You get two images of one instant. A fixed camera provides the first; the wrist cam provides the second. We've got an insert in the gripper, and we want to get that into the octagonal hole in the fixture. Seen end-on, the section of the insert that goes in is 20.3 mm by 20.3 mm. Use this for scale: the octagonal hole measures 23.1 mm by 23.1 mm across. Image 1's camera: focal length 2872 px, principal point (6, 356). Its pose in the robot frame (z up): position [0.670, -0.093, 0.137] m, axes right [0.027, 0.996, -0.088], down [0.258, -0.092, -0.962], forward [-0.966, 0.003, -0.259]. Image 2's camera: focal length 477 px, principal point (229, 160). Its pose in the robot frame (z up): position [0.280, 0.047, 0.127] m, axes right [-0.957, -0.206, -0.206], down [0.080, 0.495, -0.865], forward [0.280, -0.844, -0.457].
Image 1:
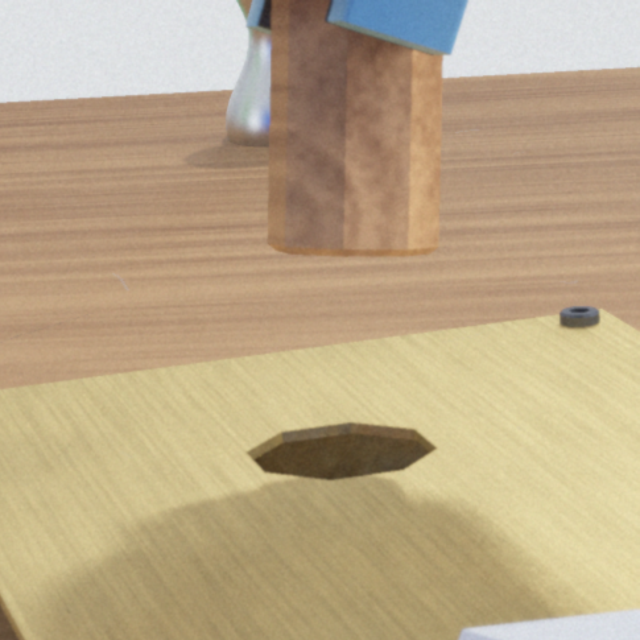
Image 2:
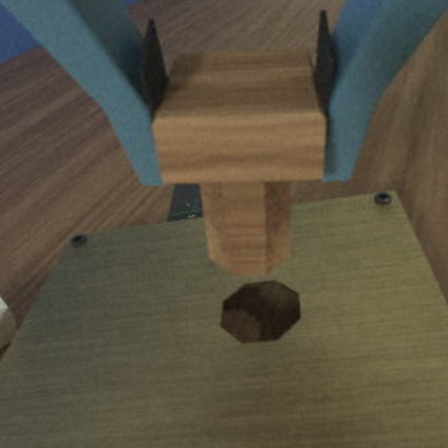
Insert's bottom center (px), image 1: (352, 252)
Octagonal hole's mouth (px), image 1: (341, 450)
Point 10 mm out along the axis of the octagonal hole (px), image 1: (336, 376)
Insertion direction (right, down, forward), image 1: [0.09, 0.96, 0.26]
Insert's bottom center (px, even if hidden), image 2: (249, 247)
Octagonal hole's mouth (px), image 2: (260, 309)
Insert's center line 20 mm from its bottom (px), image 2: (246, 186)
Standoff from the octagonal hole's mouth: 26 mm
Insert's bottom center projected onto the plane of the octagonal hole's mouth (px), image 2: (266, 318)
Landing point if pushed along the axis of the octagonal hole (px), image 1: (363, 442)
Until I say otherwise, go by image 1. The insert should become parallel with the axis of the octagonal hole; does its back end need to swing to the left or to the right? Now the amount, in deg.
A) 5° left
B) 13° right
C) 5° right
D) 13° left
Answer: A
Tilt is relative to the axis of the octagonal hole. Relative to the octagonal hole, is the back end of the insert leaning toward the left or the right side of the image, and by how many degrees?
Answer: Toward the right side, 5 degrees
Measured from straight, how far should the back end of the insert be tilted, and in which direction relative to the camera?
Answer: 10°, toward the camera
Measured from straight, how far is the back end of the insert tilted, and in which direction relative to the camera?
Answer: 10°, away from the camera
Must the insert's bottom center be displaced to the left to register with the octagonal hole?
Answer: Yes
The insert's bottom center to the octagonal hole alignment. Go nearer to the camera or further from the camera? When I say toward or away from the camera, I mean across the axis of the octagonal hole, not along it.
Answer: Nearer
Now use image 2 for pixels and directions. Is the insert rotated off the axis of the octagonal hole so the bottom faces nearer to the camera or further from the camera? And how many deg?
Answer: Further, 9°
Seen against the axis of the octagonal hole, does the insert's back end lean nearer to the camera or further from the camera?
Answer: Nearer
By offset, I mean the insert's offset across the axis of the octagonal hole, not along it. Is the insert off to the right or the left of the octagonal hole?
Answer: It's off to the right.
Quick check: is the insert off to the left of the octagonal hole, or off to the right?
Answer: It's off to the right.
